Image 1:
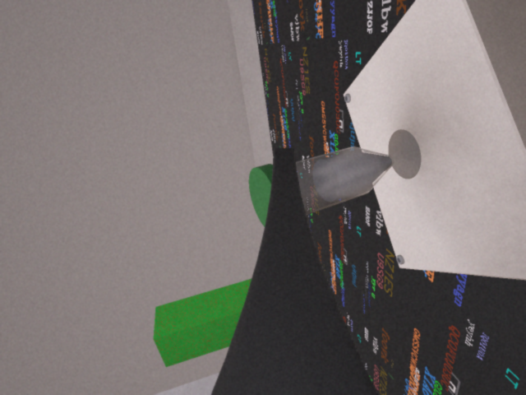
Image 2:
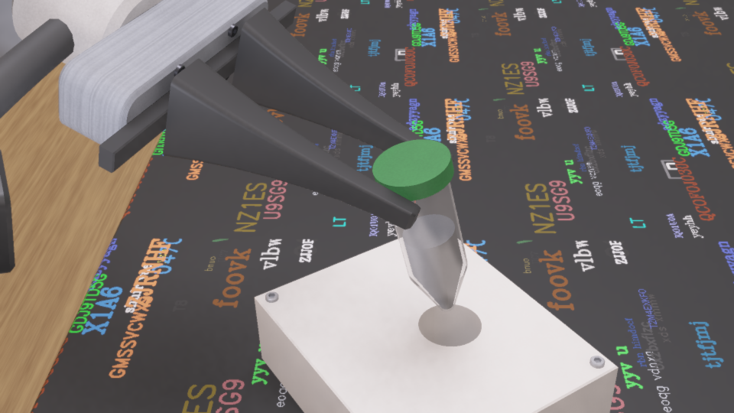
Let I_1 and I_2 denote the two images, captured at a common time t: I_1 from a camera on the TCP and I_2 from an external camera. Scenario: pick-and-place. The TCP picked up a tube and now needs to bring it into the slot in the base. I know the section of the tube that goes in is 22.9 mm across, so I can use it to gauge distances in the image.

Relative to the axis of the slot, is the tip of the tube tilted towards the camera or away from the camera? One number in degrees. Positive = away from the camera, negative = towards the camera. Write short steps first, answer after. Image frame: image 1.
If it were straight, the tube would be seen about 58° from end-on
It's seen about 46° from end-on
Its rear end leans 58 - 46 = 12° towards the camera, so its tip points away from the camera
Answer: 12
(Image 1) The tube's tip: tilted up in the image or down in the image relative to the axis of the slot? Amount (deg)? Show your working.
Tip at [389, 160]
50 mm back along its center line: [303, 187]
If it were straight, that would be at [293, 184]
The difference has a component of 4.9 px down in the image
At about 2.23 px/mm, that's 4.9 / 2.23 = 2.2 mm
Its rear end leans asin(2.2 / 50) = 3° that way, so its tip points up in the image
Answer: up, 3°
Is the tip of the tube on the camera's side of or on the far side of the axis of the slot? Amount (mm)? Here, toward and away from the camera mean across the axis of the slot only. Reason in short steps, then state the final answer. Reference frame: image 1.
Image 1: tip at [389, 160], slot at [403, 154]
Image 2: tip at [447, 306], slot at [450, 324]
Let g be the gap along the axis, d the offset away from image 1's camera, and s the offset downward in image 1
s ≈ 1.3 mm
In image 1 it looks 6.7 mm out along the axis: 0.82 g + 0.57 d = 6.7
In image 2 it looks -1.3 mm across the axis (right is positive): 0.87 d - 0.49 s = -1.3
Solving: g = 8.7 mm, d = -0.8 mm
Answer: camera's side, 0.8 mm
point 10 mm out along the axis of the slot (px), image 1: [385, 159]
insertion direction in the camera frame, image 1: [0.96, -0.24, 0.16]
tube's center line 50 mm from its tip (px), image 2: [422, 206]
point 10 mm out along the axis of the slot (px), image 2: [450, 305]
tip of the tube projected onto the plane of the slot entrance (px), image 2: [446, 323]
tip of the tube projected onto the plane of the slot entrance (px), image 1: [404, 156]
